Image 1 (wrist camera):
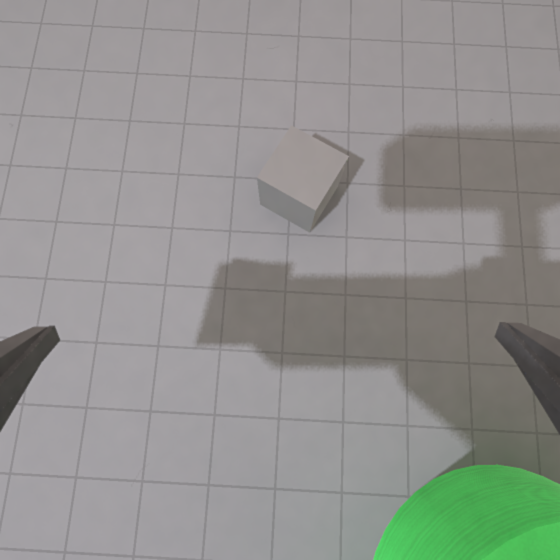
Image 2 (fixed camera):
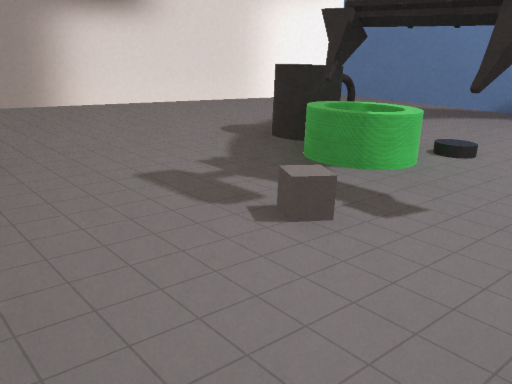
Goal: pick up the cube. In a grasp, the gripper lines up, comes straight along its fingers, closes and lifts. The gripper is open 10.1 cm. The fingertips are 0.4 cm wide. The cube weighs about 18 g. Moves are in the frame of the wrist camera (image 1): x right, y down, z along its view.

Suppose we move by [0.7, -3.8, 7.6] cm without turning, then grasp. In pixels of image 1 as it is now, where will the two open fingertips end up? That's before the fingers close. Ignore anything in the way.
[181, 222] and [408, 220]

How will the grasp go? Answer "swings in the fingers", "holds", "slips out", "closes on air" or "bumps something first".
slips out

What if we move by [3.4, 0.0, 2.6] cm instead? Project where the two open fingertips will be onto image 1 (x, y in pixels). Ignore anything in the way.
[225, 319] and [556, 317]

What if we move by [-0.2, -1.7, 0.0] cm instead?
[51, 260] and [489, 257]

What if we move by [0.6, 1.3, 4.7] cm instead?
[157, 349] and [434, 346]

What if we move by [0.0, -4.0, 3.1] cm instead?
[119, 191] and [436, 190]
